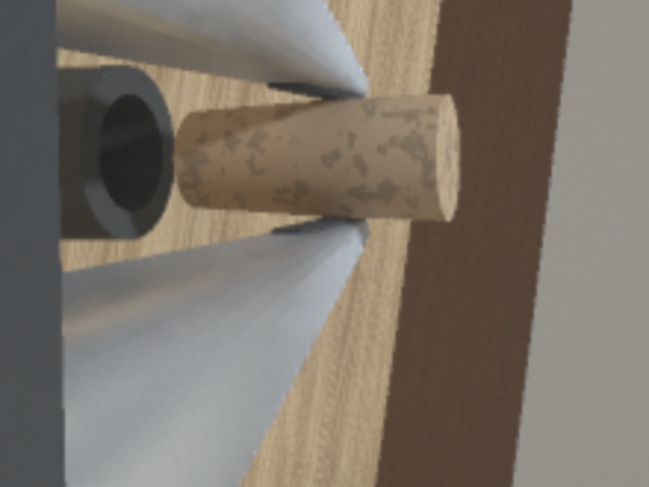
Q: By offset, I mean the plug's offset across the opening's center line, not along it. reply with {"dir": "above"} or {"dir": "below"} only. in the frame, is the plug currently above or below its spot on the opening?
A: {"dir": "below"}

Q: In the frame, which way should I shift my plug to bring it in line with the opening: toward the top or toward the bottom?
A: top

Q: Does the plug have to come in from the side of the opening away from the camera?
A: Yes
